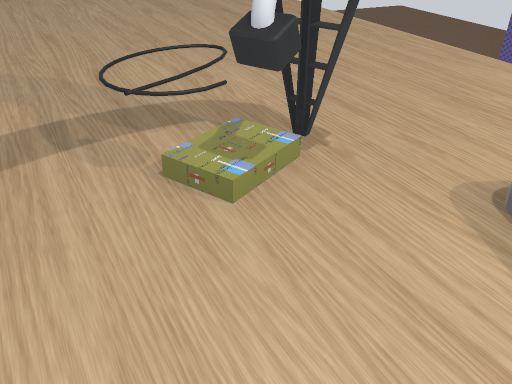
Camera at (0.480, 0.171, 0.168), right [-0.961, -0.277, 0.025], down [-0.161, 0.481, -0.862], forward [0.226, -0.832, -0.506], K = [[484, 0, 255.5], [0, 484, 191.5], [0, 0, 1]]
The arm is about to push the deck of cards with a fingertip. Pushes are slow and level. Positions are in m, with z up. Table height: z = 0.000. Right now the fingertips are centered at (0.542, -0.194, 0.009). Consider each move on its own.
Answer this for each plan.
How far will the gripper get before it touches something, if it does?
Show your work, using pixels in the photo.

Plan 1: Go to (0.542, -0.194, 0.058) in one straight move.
Path of the gripper's tip: (301, 133) to (305, 74)
Height above the table: 0.009 m to 0.058 m
Nothing is in the way.
Answer: All the way

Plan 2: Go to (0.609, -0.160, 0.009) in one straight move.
Path of the gripper's tip: (301, 133) to (210, 138)
Height above the table: 0.009 m to 0.009 m
After 0.025 m, a finger hits the deck of cards at (264, 125).
Answer: About 0.025 m
